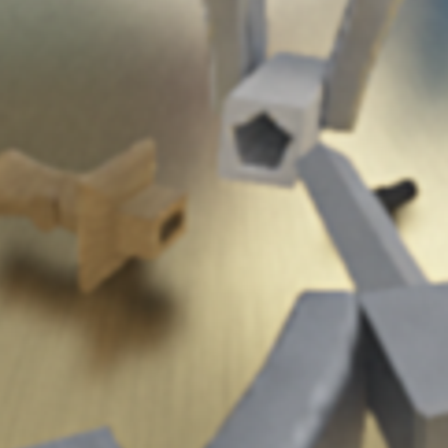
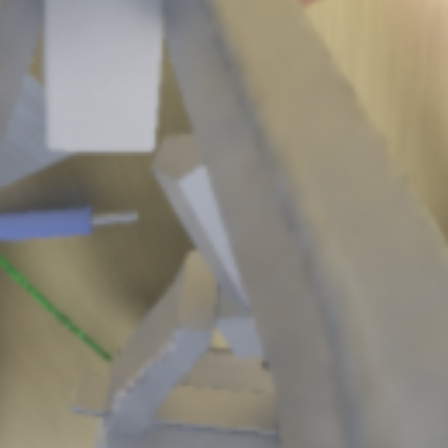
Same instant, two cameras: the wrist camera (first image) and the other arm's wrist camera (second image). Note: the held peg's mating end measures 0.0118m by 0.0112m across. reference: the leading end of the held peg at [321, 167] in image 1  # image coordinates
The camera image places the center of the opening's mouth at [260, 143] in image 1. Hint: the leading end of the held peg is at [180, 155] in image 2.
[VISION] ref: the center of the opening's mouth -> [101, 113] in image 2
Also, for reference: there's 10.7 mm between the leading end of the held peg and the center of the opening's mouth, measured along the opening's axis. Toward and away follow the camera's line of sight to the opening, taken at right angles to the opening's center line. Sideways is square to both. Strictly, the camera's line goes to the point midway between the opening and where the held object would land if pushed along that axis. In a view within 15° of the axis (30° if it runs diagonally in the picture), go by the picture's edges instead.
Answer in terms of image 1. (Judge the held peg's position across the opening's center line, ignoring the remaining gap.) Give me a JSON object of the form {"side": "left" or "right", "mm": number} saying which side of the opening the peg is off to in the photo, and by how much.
{"side": "right", "mm": 14}

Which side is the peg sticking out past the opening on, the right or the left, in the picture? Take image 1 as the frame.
right

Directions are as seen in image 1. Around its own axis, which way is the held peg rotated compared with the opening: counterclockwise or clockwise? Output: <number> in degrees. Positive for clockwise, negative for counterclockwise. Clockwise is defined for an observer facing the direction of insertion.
-10

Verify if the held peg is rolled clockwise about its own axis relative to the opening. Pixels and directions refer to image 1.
No

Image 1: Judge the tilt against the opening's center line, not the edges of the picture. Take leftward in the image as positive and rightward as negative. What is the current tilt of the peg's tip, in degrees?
21°
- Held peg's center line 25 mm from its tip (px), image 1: [352, 223]
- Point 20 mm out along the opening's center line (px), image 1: [240, 171]
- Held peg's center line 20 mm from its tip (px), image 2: [208, 209]
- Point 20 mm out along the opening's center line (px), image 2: [99, 185]
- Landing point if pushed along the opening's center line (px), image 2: [185, 115]
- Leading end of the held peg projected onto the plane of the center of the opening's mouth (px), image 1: [327, 152]
